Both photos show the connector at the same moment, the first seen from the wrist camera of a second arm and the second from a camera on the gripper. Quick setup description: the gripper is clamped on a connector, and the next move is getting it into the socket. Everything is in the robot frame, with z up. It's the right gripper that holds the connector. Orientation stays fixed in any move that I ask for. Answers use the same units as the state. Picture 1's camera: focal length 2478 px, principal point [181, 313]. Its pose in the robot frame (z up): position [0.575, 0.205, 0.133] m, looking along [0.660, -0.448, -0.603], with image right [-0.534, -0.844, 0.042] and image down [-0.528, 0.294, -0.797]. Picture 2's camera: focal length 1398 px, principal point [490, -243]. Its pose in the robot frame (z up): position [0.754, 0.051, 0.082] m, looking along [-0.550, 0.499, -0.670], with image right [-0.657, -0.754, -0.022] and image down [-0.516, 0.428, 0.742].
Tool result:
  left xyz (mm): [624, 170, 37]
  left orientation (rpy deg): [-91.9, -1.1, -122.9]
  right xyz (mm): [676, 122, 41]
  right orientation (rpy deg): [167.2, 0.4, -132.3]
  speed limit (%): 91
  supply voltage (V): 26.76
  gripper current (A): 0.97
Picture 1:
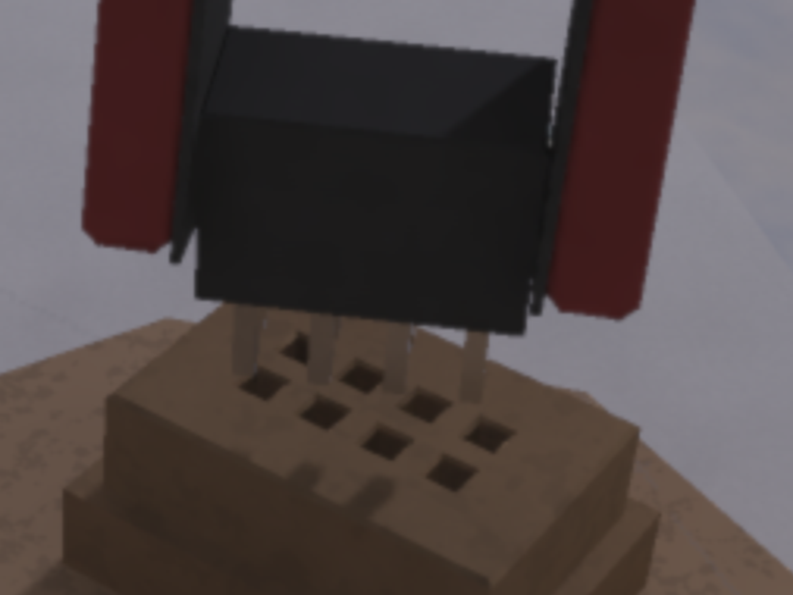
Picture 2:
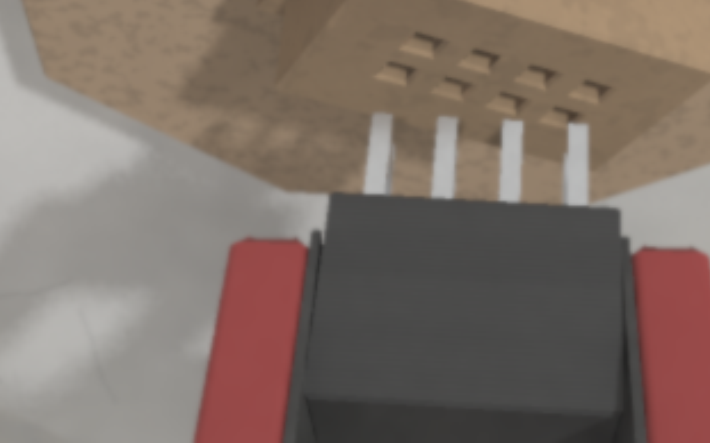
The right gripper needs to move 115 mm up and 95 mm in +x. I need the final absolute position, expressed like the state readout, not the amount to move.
[771, 122, 156]
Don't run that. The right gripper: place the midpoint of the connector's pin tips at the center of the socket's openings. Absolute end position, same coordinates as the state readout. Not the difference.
[676, 121, 36]
